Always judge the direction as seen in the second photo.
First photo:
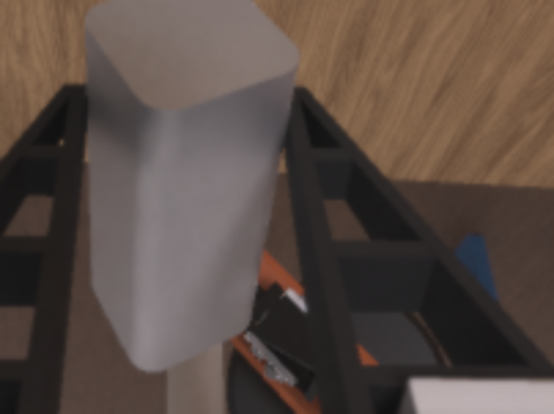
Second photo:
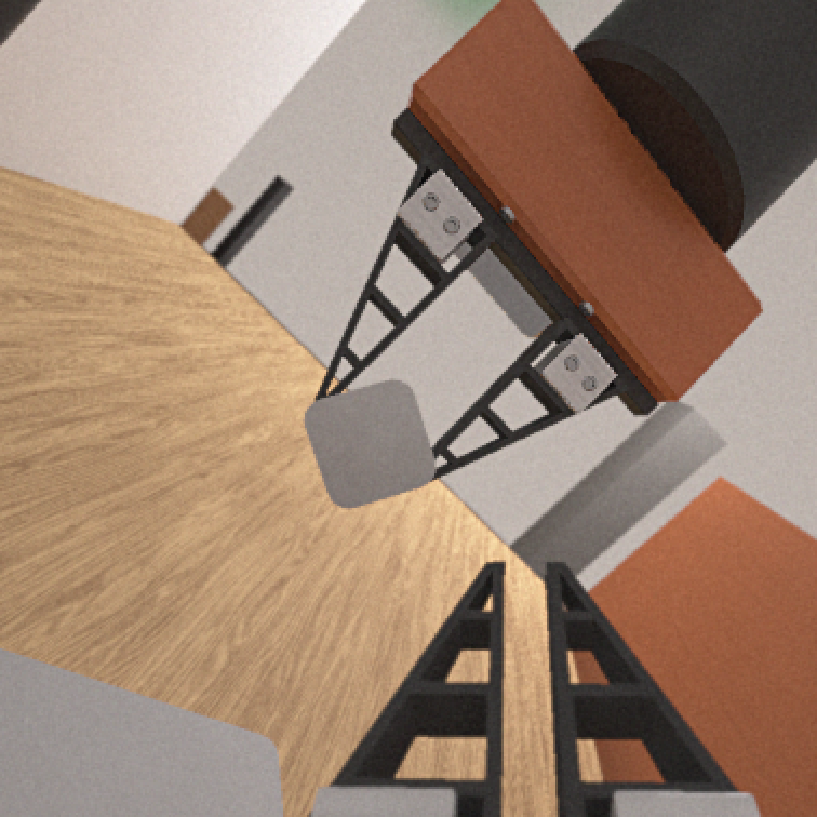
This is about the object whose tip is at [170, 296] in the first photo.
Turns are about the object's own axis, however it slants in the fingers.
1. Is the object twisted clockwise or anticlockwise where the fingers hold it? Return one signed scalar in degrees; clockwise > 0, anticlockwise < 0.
28
